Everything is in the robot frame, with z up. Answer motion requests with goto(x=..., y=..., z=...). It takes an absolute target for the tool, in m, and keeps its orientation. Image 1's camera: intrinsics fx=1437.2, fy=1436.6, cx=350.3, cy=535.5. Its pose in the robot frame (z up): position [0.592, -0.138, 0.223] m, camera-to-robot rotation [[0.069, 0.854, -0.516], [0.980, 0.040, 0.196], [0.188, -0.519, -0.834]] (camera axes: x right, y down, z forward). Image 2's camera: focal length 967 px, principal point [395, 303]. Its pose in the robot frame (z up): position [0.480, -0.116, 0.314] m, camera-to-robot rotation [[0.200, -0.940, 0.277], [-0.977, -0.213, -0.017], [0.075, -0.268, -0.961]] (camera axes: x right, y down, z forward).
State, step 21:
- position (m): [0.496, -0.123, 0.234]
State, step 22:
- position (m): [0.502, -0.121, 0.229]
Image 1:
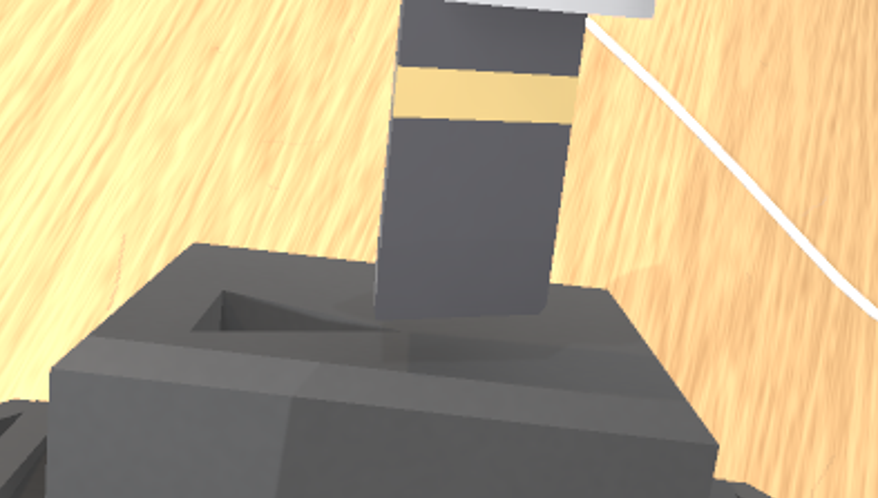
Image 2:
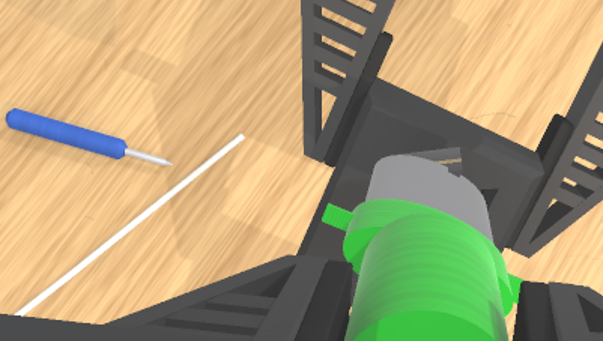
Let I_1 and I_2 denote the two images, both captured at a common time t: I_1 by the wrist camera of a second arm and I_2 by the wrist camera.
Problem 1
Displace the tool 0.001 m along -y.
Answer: goto(x=0.502, y=-0.122, z=0.229)
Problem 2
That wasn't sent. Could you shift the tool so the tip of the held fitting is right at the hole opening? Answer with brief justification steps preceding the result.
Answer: Now at [0.502, -0.121, 0.229]
Move by [-0.004, -0.007, -0.006]
x: 0.502 - 0.004 = 0.498
y: -0.121 - 0.007 = -0.128
z: 0.229 - 0.006 = 0.223
Answer: goto(x=0.498, y=-0.128, z=0.223)
